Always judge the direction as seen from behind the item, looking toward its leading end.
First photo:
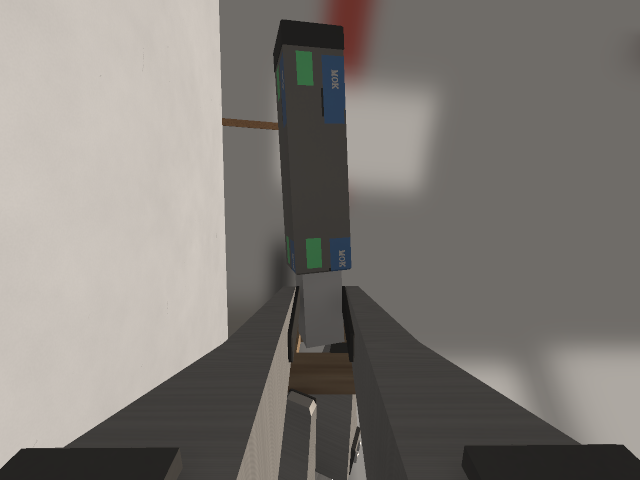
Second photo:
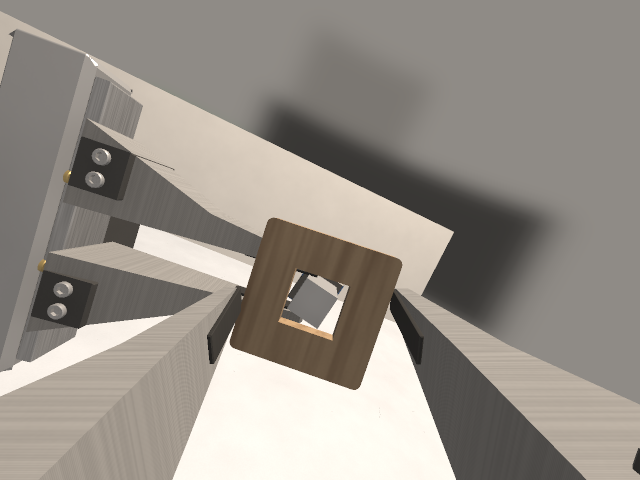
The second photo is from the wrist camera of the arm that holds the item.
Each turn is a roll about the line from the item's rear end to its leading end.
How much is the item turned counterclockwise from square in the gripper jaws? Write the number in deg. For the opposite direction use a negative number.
-18
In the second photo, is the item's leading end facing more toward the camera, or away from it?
Away
